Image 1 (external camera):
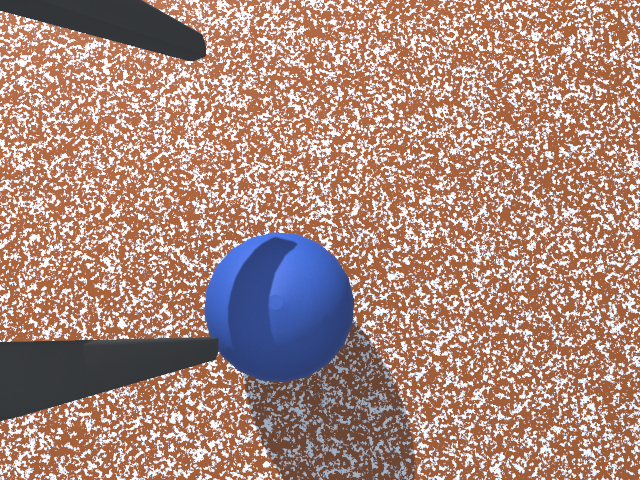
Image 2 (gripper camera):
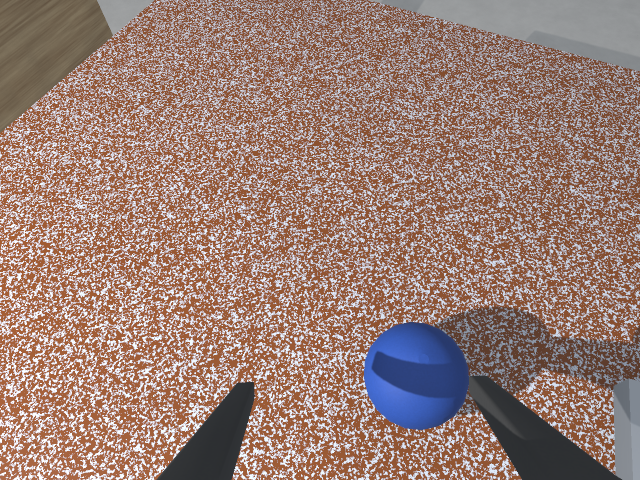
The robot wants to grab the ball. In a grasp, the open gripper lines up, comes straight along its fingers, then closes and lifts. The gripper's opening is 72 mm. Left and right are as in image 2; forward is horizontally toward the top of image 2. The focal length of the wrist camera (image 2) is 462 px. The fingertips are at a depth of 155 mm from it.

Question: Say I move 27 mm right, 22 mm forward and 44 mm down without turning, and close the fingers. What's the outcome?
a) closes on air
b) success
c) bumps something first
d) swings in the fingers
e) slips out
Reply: b
